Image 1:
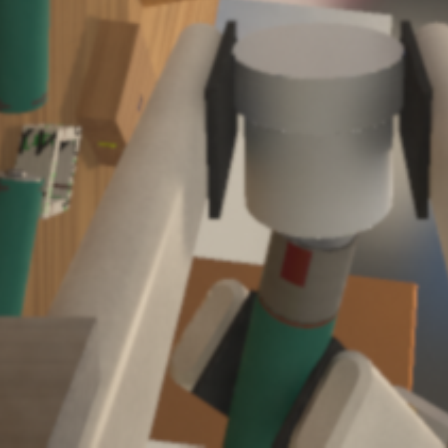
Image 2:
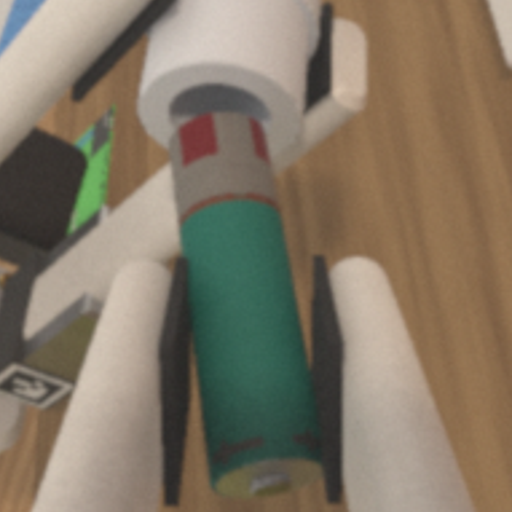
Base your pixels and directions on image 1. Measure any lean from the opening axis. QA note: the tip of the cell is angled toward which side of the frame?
Right
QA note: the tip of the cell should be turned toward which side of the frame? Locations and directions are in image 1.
Left
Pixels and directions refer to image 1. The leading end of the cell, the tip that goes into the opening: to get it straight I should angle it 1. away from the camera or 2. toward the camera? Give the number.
1
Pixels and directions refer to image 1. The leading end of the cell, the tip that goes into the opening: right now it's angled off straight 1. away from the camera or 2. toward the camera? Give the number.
2
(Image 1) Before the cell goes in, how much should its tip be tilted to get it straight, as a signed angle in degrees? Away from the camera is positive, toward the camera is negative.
+6°
